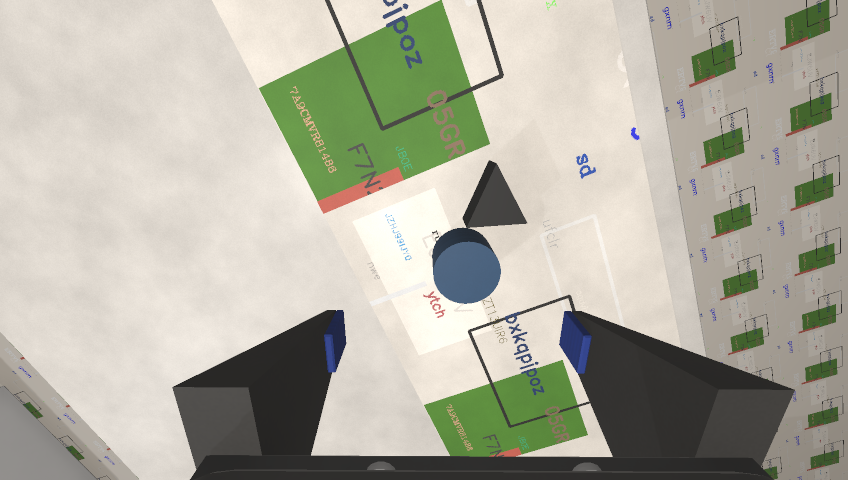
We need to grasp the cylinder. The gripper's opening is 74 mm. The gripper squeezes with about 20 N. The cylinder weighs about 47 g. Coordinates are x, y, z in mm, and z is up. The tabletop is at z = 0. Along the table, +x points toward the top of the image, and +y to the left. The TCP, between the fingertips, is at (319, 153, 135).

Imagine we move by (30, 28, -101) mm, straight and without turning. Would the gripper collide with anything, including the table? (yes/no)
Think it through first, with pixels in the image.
Path of the gripper's tip: (453, 327) to (395, 190)
Height above the table: 135 mm to 34 mm
Nothing is in the way.
Answer: no

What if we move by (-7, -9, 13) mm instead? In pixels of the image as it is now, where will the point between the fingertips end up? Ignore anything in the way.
(484, 369)

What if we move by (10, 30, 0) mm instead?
(364, 301)

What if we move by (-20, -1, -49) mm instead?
(446, 306)

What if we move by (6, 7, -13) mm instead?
(431, 294)

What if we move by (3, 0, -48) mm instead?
(445, 265)

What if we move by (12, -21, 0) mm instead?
(516, 296)

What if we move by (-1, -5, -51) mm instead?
(454, 270)
